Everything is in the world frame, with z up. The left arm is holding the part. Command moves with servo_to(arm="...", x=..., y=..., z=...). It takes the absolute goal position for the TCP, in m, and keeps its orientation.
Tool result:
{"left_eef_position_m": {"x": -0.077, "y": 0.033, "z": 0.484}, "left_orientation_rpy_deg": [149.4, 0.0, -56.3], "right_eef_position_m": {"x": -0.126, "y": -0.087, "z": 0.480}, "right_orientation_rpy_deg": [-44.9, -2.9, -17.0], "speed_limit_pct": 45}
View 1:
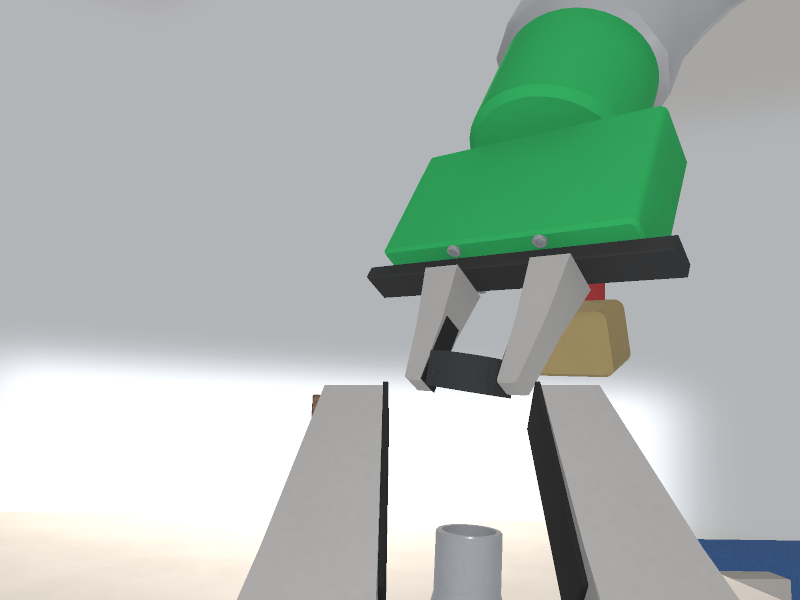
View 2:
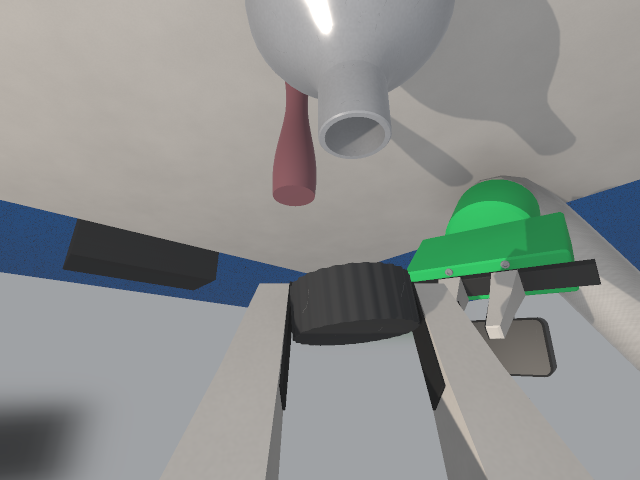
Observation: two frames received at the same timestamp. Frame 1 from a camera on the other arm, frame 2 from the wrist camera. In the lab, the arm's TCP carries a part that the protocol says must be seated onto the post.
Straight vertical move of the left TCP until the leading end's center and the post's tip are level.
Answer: servo_to(arm="left", x=-0.077, y=0.033, z=0.442)
